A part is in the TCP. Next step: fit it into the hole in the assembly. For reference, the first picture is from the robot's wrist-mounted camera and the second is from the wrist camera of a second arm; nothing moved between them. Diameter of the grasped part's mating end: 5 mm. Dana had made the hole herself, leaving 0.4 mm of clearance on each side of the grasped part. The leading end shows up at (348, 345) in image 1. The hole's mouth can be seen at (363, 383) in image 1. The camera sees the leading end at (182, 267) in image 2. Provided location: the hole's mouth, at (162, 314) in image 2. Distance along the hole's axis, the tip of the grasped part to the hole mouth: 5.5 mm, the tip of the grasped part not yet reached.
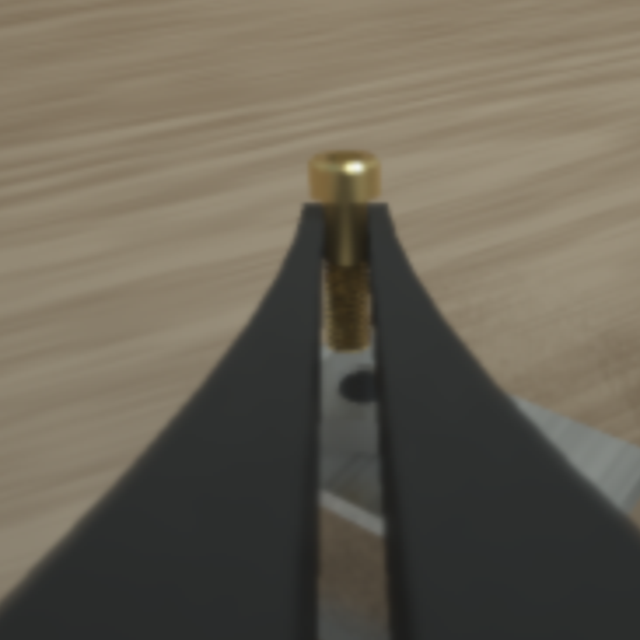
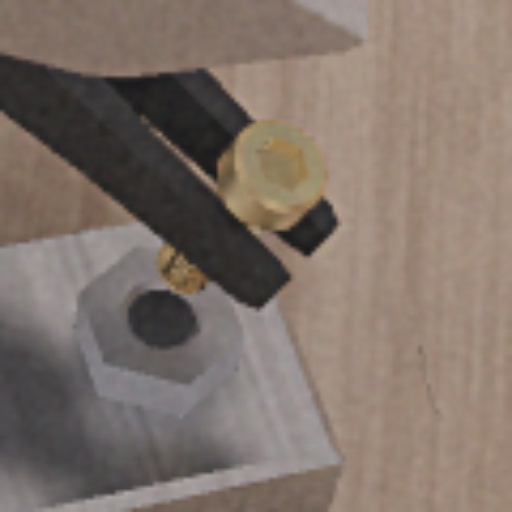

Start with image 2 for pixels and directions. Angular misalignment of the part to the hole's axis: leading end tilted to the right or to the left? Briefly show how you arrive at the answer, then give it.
Leading end at (182, 267)
20 mm back along its center line: (274, 172)
If it were straight, that would be at (212, 124)
The difference has a component of 70.8 px to the right
At about 13.19 px/mm, that's 70.8 / 13.19 = 5.4 mm
Its back end leans asin(5.4 / 20) = 16° that way, so its leading end points to the left
Answer: Left
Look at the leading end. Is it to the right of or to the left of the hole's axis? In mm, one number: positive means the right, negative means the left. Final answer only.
+0.9
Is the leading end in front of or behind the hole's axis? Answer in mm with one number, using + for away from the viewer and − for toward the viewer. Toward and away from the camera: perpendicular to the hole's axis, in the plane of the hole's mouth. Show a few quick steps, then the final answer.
Image 2: leading end at (182, 267), hole at (162, 314)
Image 1: leading end at (348, 345), hole at (363, 383)
Let g be the gap along the axis, d the offset away from image 2's camera, and s the offset to the right in image 2
s ≈ 0.9 mm
In image 2 it looks 4.2 mm out along the axis: 0.54 g + 0.84 d = 4.2
In image 1 it looks 4.2 mm out along the axis: 0.75 g - 0.3 d + 0.59 s = 4.2
Solving: g = 5.5 mm, d = 1.5 mm
Answer: +1.5
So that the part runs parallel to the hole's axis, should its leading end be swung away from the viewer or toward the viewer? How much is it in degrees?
Toward, 7°
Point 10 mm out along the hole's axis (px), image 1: (363, 315)
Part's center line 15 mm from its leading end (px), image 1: (345, 217)
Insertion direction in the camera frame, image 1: [-0.03, 0.89, 0.45]
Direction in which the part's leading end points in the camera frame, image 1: [0.00, 0.99, 0.17]
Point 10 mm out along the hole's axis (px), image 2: (175, 248)
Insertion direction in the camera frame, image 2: [-0.26, 0.43, 0.86]
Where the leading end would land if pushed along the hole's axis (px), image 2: (175, 303)
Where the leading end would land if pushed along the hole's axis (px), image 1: (349, 382)
